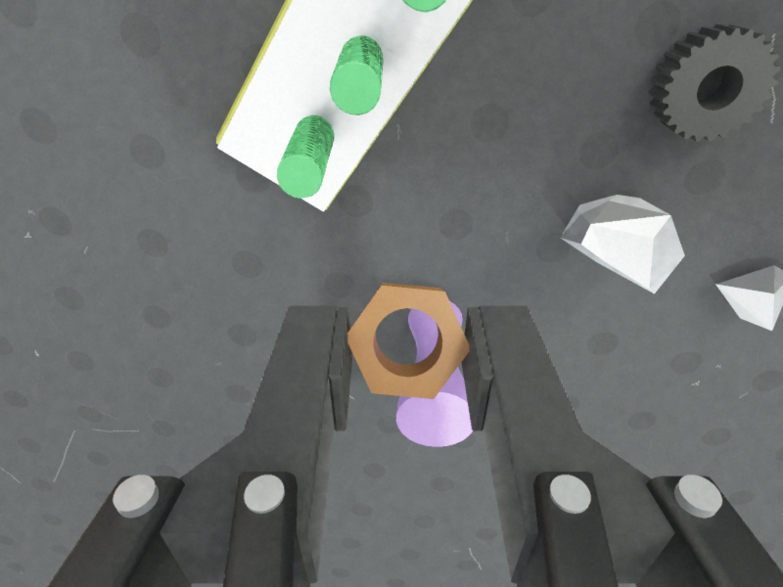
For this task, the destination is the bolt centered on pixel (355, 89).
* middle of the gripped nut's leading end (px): x=406, y=333
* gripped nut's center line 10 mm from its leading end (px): x=407, y=342
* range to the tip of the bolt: 12.1 cm
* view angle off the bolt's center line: 15°
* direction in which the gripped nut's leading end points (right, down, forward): [0.01, -0.07, 1.00]
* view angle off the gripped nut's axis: 9°
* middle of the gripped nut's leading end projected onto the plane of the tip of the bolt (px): x=402, y=226

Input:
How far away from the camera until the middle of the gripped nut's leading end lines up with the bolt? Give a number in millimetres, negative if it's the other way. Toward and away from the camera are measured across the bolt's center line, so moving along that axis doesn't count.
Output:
-34.0

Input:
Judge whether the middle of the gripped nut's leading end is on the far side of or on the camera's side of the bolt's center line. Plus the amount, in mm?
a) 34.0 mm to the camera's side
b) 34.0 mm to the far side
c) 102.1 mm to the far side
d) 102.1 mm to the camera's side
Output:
b

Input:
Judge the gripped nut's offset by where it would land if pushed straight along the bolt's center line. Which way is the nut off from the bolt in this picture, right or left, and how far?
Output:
Right, 13.0 mm

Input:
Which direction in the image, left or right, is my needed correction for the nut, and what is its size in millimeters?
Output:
Left, 13.0 mm

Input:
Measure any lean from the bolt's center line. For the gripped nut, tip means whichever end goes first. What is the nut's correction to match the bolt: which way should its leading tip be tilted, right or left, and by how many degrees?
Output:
Left, 2 degrees

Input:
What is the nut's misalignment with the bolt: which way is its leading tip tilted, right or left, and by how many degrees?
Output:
Right, 2 degrees

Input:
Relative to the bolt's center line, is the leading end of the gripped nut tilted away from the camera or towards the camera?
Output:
away

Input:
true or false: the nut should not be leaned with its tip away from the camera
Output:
true
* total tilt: 33°
